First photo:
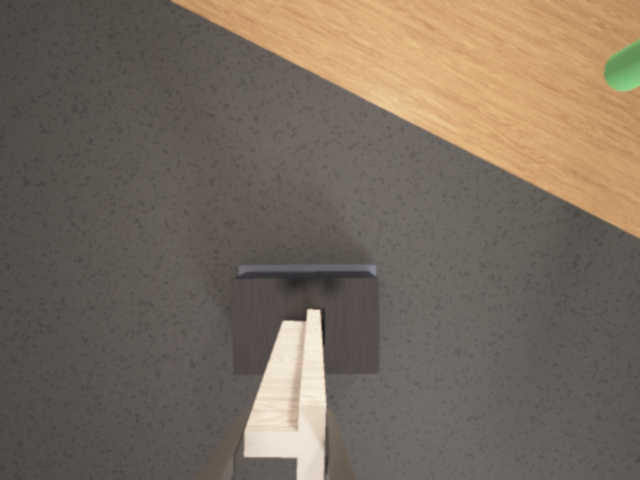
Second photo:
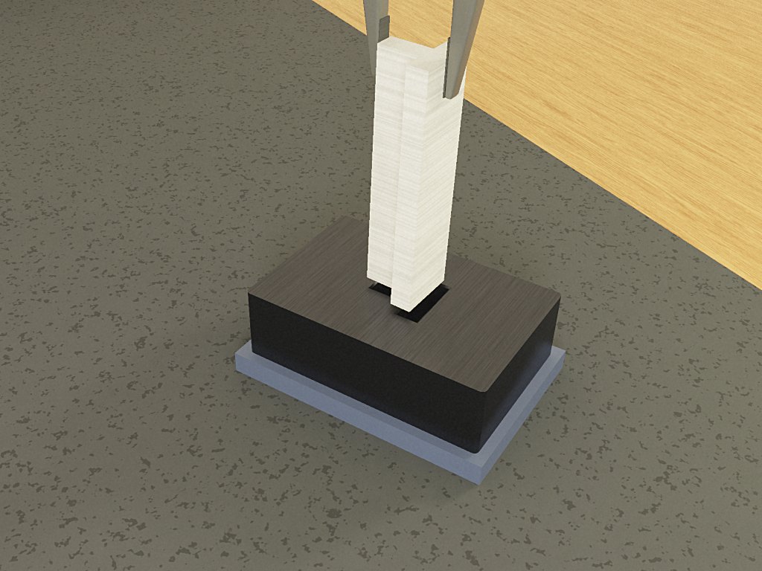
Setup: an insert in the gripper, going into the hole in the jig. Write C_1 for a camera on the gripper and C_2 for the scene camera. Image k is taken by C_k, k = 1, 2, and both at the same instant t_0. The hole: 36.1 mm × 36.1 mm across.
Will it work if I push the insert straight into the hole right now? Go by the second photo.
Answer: Not yet. Turn the insert 2 degrees counterclockwise, as seen from its rear end. Shift the insert 3.1 mm right and 3.1 mm to the near side. Then slide it straight in.
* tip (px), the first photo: (301, 327)
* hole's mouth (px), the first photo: (305, 327)
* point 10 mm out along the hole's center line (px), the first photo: (305, 331)
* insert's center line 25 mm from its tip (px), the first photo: (299, 338)
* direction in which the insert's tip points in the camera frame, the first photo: [-0.02, -0.04, 1.00]
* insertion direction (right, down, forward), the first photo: [0.00, -0.04, 1.00]
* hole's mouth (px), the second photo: (404, 293)
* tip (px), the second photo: (399, 283)
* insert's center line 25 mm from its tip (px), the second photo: (402, 246)
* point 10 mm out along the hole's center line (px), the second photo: (405, 278)
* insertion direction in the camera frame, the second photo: [-0.03, 0.81, 0.59]
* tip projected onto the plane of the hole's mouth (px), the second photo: (399, 289)
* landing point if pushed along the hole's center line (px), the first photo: (301, 325)
